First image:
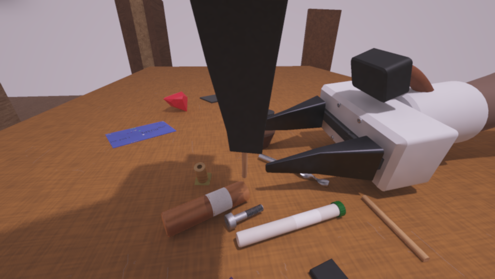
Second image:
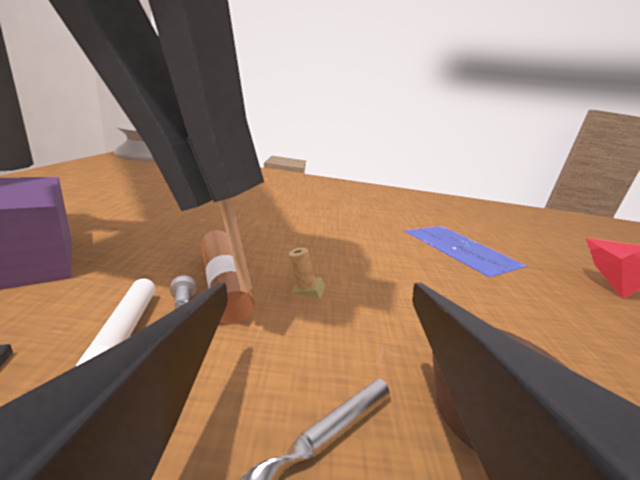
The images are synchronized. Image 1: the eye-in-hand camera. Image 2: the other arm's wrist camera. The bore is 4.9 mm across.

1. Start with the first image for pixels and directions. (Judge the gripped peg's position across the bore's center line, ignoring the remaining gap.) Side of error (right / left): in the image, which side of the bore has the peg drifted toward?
Right
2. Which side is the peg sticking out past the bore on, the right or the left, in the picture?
right
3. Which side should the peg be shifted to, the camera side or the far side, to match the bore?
The far side, 20.3 mm.
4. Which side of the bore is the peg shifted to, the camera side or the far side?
The camera side, 20.3 mm.
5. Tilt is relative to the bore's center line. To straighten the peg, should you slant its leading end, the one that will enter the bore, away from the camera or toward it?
away
